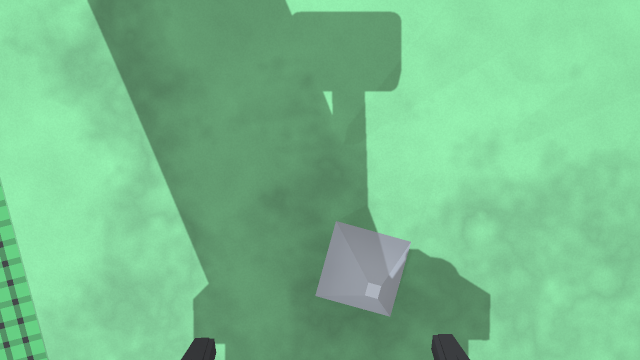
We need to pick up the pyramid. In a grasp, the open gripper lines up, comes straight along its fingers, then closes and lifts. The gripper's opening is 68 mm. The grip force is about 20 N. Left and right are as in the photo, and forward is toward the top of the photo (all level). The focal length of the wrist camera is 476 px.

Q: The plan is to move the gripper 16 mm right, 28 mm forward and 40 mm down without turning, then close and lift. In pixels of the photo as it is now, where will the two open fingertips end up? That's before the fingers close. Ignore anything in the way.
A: [278, 240] and [449, 237]

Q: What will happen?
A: The fingers miss it, and close on air.

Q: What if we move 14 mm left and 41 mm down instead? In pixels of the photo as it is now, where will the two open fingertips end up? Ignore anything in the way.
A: [203, 308] and [373, 305]

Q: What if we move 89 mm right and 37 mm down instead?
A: [463, 311] and [636, 308]

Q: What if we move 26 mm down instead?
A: [231, 319] and [415, 316]
